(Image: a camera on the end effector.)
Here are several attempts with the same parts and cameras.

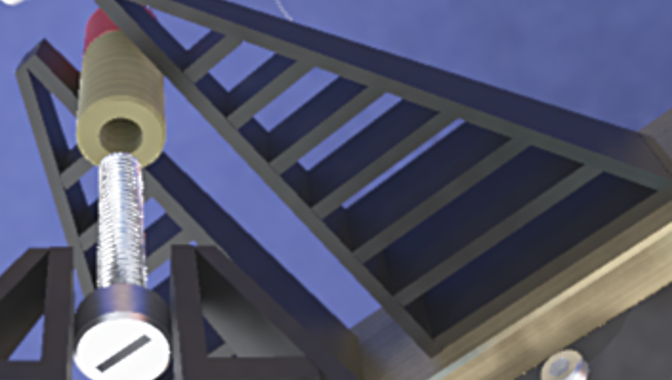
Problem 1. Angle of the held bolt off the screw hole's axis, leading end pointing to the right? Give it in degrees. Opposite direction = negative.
-1

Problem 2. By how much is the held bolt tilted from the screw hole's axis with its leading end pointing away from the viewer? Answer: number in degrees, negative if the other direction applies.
-1

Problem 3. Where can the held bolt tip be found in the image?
x=120, y=168

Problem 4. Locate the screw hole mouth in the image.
x=121, y=136

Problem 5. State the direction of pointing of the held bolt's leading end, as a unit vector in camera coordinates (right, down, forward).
[-0.02, -0.49, 0.87]

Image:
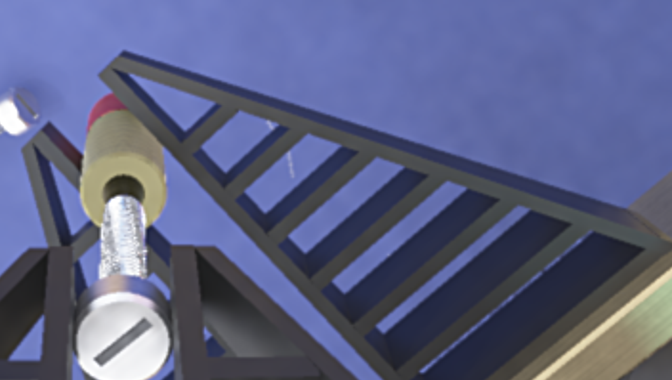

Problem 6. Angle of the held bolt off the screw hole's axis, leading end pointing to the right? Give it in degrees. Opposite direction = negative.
0

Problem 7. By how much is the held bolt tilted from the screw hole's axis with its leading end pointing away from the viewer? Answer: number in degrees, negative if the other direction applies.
0

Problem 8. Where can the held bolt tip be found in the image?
x=123, y=214

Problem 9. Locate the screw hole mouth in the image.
x=123, y=194

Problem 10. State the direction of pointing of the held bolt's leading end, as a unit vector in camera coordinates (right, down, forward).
[0.00, -0.26, 0.97]
